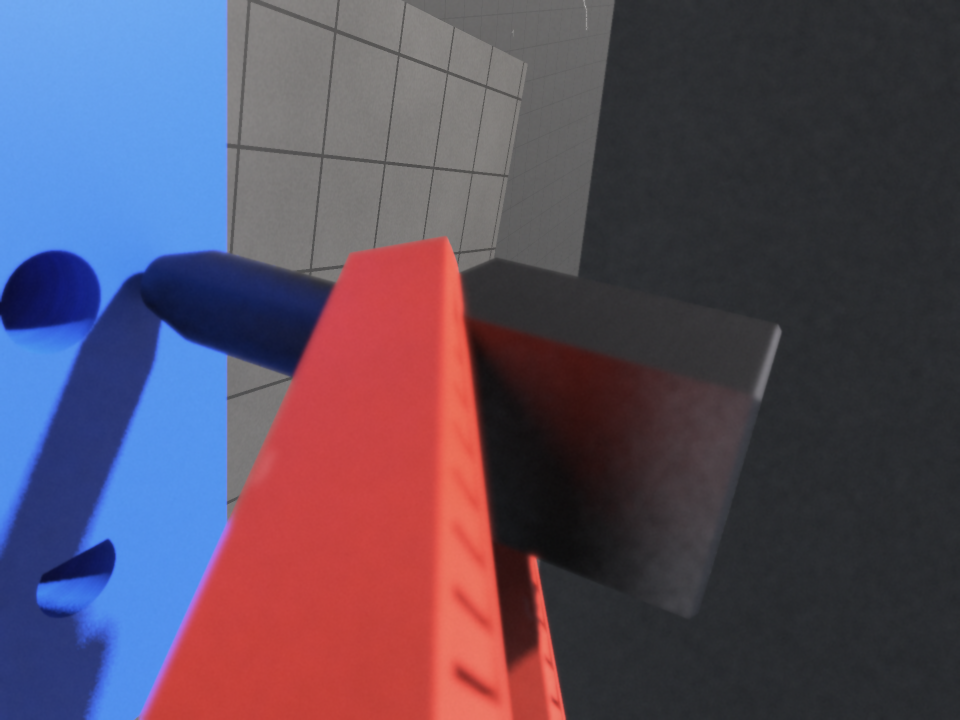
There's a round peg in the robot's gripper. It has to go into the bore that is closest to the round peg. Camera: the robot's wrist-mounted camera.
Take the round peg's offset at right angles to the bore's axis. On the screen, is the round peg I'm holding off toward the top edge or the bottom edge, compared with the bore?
top

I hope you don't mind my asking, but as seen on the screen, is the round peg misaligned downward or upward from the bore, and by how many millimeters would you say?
Upward, 5.9 mm

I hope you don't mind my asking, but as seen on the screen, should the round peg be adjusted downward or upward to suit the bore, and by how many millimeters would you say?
Downward, 5.9 mm

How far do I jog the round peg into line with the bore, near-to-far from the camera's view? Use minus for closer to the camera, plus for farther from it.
-10.9 mm

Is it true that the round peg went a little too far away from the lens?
Yes
